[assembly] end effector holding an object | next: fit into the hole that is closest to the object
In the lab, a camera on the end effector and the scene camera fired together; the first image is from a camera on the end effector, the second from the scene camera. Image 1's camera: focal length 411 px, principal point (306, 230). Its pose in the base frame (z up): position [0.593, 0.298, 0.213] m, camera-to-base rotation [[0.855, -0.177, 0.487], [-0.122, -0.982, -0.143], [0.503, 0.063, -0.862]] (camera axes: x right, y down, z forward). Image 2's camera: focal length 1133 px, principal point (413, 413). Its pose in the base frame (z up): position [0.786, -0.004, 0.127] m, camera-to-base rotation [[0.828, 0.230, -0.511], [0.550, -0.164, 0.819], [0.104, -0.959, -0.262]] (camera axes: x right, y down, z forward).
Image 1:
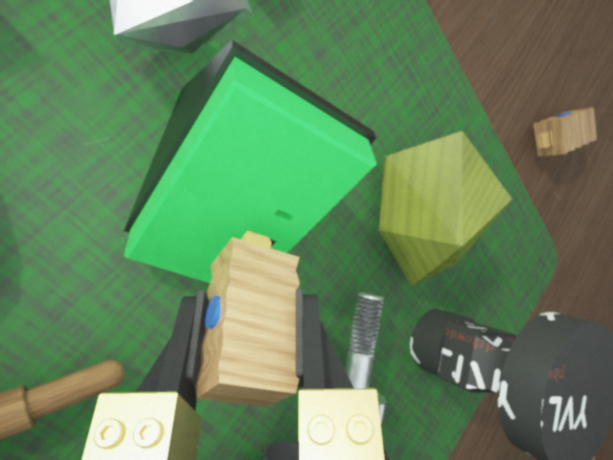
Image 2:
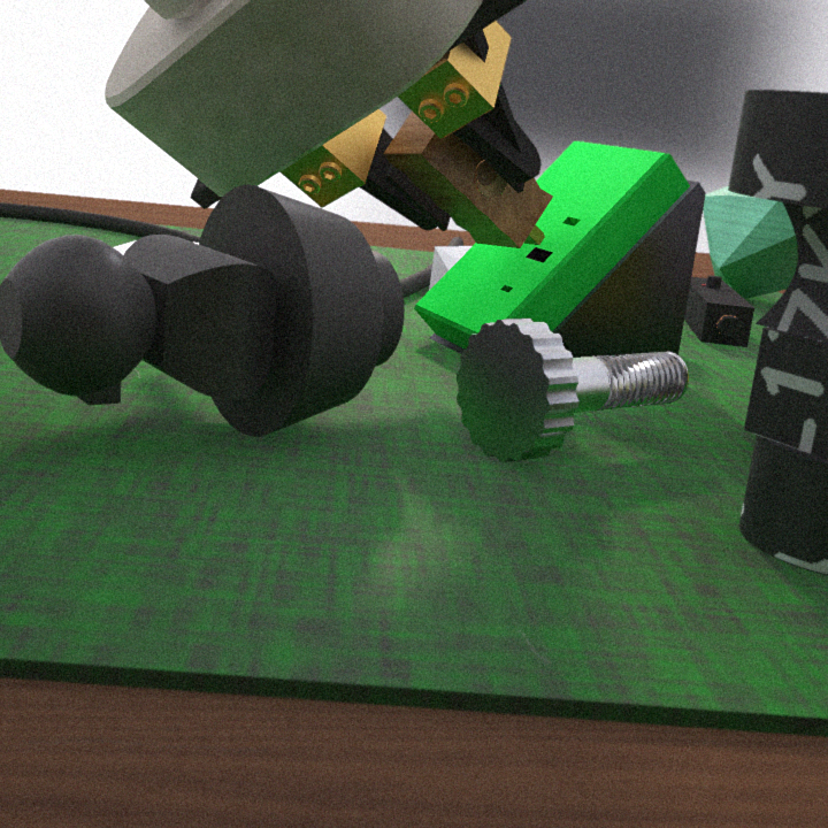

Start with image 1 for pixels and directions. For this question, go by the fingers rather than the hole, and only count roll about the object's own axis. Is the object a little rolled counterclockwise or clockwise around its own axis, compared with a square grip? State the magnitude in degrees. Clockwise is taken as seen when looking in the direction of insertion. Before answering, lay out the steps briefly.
Across its tip, its midline runs from (245, 233) to (266, 239)
Square in the fingers, that would run from (244, 236) to (267, 236)
So it's rolled about 31° clockwise
Answer: clockwise, 31°

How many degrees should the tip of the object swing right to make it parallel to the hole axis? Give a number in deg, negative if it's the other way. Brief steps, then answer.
Tip at (256, 236)
30 mm back along its center line: (250, 327)
If it were straight, that would be at (258, 320)
The difference has a component of 9.0 px left
At about 3.77 px/mm, that's 9.0 / 3.77 = 2.4 mm
Its back end leans asin(2.4 / 30) = 5° that way, so its tip points right
Answer: -5

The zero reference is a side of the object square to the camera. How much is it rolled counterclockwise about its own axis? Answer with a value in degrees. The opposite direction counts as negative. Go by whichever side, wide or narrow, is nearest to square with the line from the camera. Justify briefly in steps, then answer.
Across its tip, its midline runs from (245, 233) to (266, 239)
Square to the camera, that would run from (244, 235) to (267, 237)
So it's rolled about 23° clockwise
Answer: -23

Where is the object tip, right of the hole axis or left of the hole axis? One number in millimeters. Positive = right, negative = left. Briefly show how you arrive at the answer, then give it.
Tip at (256, 236), hole at (261, 240)
Gap along the axis ≈ 2.2 mm
Pushed straight in, it lands at (256, 231)
Its miss has a component of 5.1 px left
Scale that way ≈ 3.13 px/mm
Offset = 5.1 / 3.13 = 1.6 mm
Answer: -1.6

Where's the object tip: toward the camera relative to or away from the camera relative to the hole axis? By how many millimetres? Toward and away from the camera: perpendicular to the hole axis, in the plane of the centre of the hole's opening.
toward, 4.3 mm

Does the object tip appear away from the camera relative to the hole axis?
no

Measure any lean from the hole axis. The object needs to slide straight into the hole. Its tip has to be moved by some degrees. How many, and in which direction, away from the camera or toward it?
8 degrees, away from the camera.

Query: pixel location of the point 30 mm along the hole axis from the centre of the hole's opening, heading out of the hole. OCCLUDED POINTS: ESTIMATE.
(264, 321)

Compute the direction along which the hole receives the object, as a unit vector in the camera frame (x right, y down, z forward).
[-0.10, -0.73, 0.68]

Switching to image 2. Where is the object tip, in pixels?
(534, 240)

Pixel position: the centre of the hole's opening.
(539, 254)

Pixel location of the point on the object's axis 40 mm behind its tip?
(438, 148)

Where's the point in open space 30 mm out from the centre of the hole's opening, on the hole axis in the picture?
(478, 173)

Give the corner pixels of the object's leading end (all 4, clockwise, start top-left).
(529, 235), (544, 236), (539, 245), (524, 243)

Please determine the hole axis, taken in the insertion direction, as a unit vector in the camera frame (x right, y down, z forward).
[0.58, 0.64, 0.51]

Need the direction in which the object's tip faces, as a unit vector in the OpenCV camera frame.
[0.68, 0.52, 0.52]

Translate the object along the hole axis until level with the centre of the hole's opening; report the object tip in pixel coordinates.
(538, 245)
